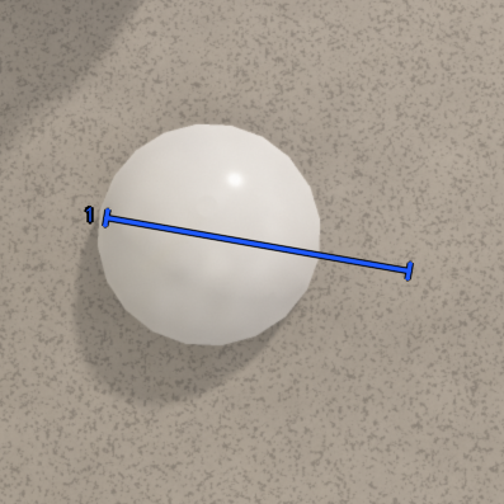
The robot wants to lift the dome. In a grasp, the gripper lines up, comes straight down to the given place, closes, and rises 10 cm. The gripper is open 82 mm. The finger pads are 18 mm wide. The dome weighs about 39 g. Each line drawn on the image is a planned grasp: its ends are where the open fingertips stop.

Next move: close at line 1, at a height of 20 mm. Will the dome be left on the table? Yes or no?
Yes
